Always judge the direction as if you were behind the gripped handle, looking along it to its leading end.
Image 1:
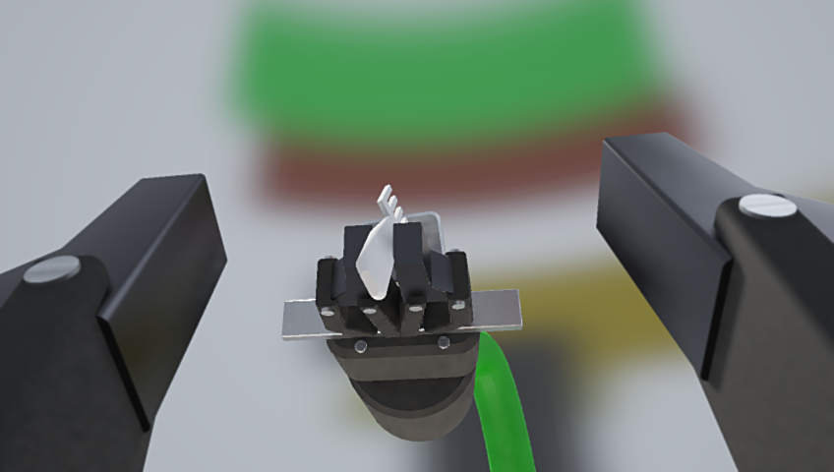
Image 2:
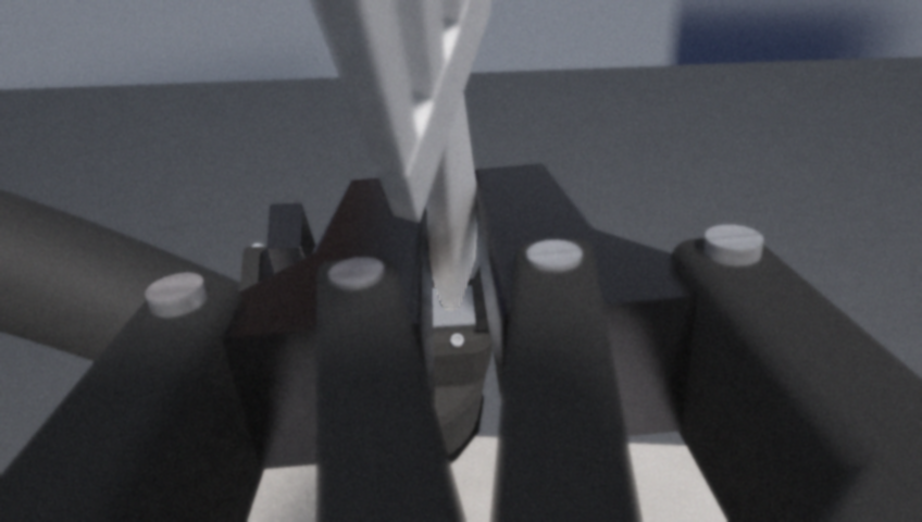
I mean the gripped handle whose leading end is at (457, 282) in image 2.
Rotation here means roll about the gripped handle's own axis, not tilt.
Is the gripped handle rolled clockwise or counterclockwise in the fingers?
Clockwise
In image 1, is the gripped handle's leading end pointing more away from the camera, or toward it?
Toward
